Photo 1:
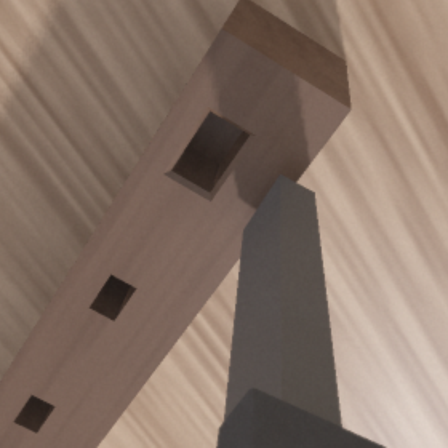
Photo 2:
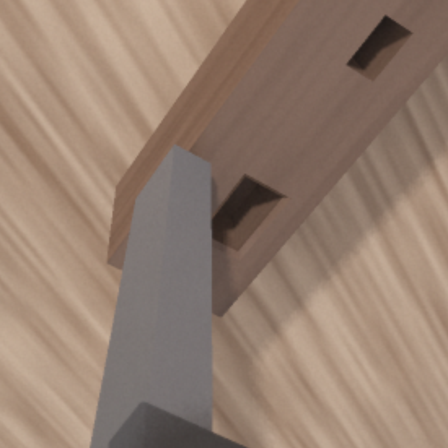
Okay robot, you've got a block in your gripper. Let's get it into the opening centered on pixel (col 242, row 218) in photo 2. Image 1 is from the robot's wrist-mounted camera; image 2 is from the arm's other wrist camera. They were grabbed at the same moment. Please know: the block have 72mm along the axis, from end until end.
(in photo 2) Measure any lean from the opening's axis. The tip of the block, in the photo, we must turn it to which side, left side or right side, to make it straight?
left

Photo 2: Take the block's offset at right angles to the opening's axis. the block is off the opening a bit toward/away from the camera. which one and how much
toward, 13.0 mm

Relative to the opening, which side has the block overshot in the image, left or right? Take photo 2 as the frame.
Left
